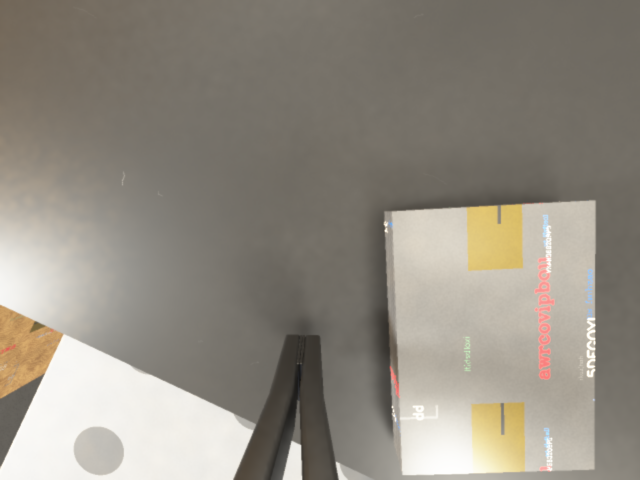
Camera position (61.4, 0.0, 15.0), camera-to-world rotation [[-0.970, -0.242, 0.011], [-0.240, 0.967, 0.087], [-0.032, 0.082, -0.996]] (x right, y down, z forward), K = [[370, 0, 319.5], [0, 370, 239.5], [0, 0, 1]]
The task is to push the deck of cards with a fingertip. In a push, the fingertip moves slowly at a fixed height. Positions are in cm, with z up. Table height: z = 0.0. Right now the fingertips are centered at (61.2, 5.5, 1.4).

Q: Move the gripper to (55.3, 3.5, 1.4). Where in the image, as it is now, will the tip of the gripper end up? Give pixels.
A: (468, 340)

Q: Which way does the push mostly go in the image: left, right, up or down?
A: right

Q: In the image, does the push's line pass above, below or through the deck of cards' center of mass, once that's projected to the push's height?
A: Through it

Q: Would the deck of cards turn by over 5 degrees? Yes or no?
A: No

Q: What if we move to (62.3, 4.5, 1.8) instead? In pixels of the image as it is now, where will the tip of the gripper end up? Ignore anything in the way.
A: (278, 324)

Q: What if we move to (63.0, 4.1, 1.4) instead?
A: (265, 305)

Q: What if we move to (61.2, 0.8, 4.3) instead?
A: (334, 238)

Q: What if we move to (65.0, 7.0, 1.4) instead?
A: (198, 364)
